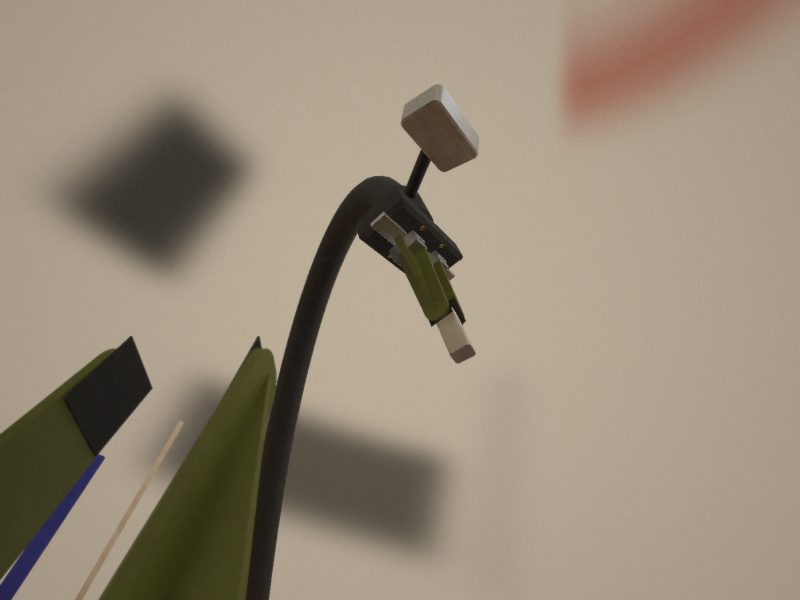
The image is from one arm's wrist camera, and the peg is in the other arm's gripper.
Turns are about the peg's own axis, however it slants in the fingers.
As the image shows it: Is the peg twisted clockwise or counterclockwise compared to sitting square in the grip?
Clockwise
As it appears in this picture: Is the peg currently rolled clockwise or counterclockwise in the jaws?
Clockwise
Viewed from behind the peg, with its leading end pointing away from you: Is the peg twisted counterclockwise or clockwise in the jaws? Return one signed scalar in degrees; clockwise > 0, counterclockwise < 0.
-12.9
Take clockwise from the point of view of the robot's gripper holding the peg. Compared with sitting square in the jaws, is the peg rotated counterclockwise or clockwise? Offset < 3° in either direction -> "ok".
Counterclockwise
